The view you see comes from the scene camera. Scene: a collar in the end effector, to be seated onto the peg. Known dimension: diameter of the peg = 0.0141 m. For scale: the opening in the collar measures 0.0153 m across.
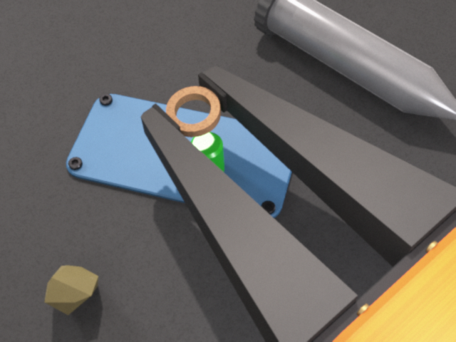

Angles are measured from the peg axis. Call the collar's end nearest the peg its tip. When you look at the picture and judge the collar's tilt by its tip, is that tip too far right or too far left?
The tip is too far right.
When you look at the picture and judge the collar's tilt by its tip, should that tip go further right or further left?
The tip should go further left.
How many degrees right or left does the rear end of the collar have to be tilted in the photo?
4.1° right.
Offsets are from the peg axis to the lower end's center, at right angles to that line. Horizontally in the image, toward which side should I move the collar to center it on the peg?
The right.
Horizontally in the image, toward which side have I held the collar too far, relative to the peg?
The left.
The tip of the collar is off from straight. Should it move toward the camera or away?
toward
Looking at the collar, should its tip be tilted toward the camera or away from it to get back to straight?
toward
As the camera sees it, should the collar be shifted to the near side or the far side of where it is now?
the near side
